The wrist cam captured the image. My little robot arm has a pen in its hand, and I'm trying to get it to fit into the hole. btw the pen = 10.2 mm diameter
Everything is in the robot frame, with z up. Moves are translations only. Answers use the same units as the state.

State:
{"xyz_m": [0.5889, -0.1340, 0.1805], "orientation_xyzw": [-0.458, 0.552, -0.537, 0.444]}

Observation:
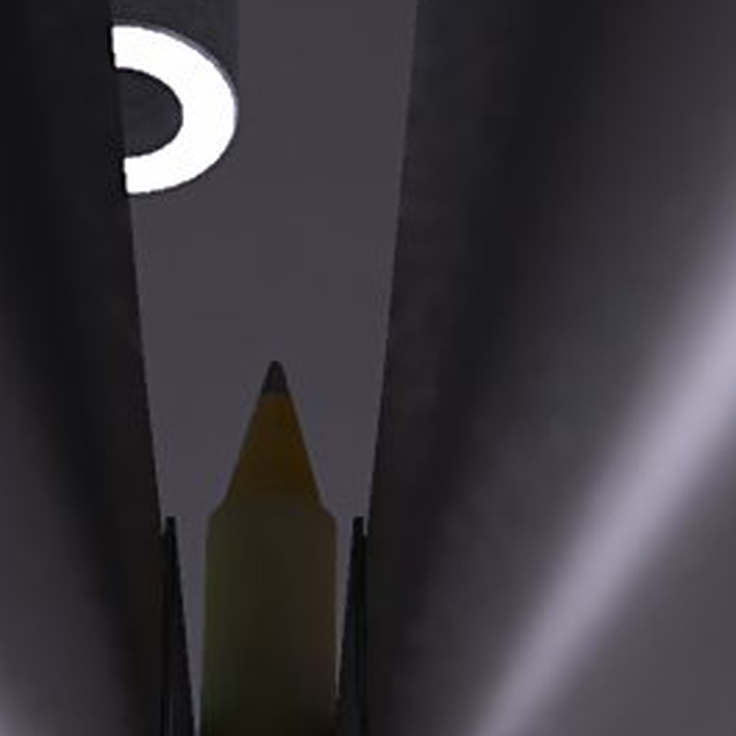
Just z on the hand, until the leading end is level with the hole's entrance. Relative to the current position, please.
[0.0000, 0.0000, -0.0254]
